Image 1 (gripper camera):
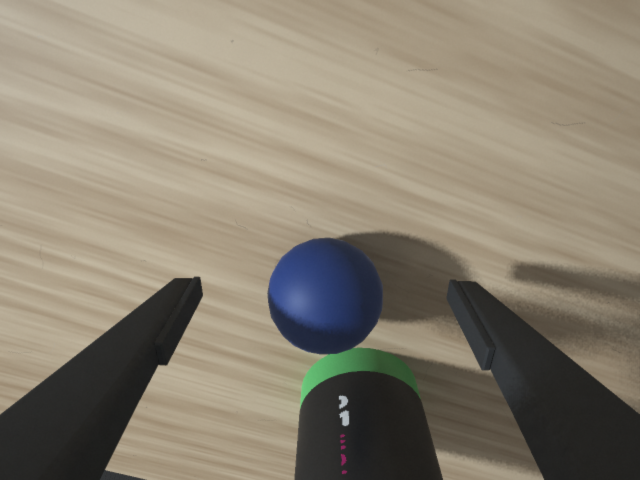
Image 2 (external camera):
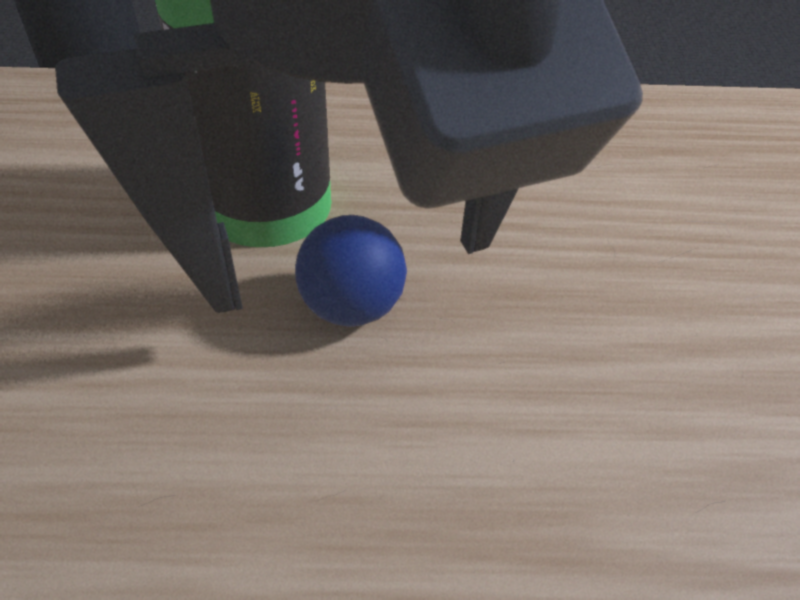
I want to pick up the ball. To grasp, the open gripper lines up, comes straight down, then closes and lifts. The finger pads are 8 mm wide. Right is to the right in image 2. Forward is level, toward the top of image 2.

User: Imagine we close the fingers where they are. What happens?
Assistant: It's held firmly, and lifts cleanly.
